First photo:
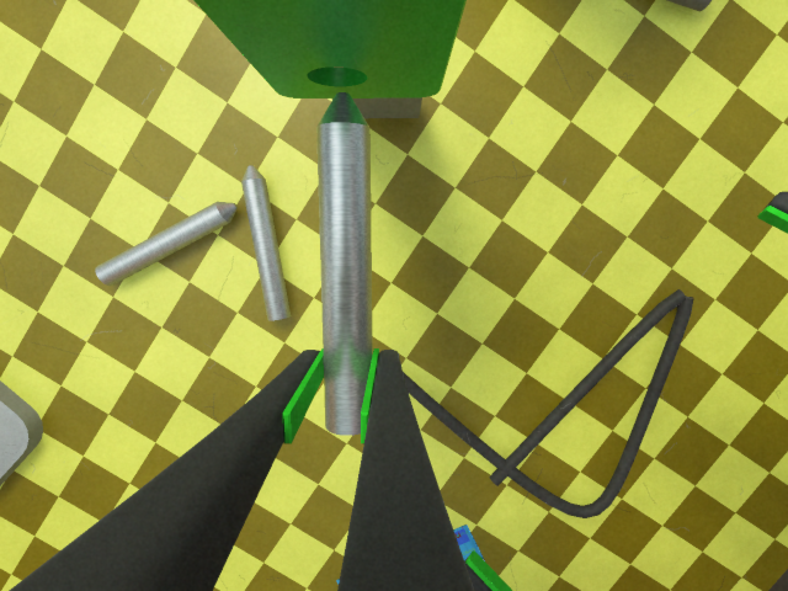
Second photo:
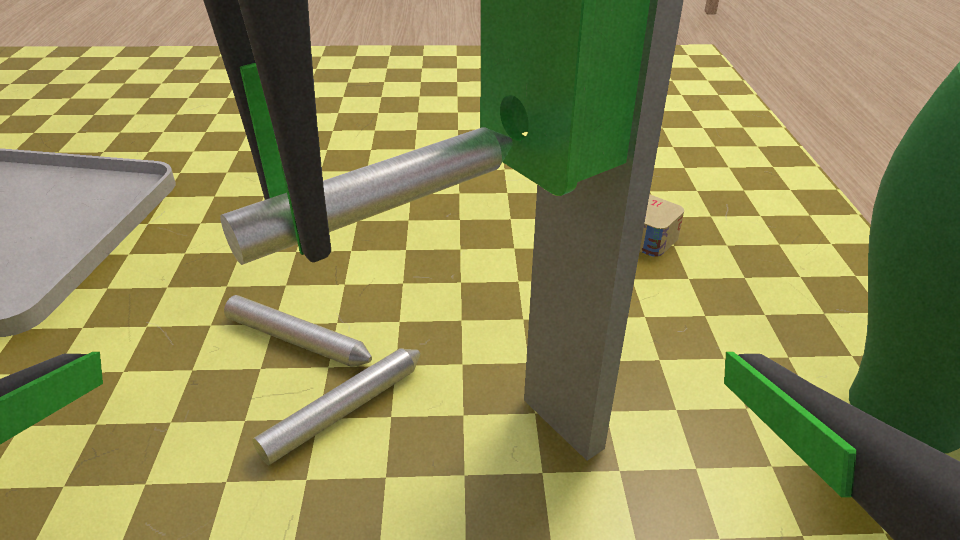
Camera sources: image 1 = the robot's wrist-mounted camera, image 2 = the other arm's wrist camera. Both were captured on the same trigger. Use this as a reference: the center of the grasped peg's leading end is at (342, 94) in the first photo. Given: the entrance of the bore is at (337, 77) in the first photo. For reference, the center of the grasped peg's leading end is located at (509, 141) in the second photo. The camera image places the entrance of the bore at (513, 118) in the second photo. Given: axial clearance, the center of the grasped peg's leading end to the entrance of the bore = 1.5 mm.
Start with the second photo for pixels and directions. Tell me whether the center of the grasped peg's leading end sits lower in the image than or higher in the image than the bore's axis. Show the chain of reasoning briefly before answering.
Tip at (509, 141), bore at (513, 118)
Gap along the axis ≈ 1.5 mm
Pushed straight in, it lands at (513, 140)
Its miss has a component of 20.9 px down in the image
Scale that way ≈ 3.65 px/mm
Offset = 20.9 / 3.65 = 5.7 mm
Final answer: lower
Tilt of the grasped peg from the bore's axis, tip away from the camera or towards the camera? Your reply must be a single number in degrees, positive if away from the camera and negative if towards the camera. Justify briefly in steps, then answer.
If it were straight, the grasped peg would be seen about 56° from end-on
It's seen about 57° from end-on
Its tail end leans 57 - 56 = 1° away from the camera, so its tip points towards the camera
Final answer: -1
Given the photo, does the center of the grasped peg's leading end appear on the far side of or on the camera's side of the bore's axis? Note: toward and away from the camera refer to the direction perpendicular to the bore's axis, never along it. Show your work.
The second photo: tip at (509, 141), bore at (513, 118)
The first photo: tip at (342, 94), bore at (337, 77)
Let g be the gap along the axis, d the offset away from the second photo's camera, and s the offset downward in the second photo
s ≈ 5.7 mm
In the second photo it looks 3.0 mm out along the axis: 0.82 g + 0.58 d - 0.01 s = 3.0
In the first photo it looks 1.1 mm across the axis (right is positive): -0.78 d + 0.63 s = 1.1
Solving: g = 1.5 mm, d = 3.2 mm
Final answer: far side
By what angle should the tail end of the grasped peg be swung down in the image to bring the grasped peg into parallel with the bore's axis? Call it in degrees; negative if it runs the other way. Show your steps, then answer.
Tip at (509, 141)
50 mm back along its center line: (349, 198)
If it were straight, that would be at (349, 195)
The difference has a component of 2.8 px down in the image
At about 4.11 px/mm, that's 2.8 / 4.11 = 0.7 mm
Its tail end leans asin(0.7 / 50) = 1° that way, so its tip points up in the image
Final answer: -1
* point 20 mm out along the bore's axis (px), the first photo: (340, 174)
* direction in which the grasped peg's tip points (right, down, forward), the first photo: [0.00, -0.99, -0.17]
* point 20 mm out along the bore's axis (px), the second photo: (454, 137)
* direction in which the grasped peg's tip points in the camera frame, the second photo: [0.80, -0.37, 0.47]
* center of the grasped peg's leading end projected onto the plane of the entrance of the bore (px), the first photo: (342, 87)
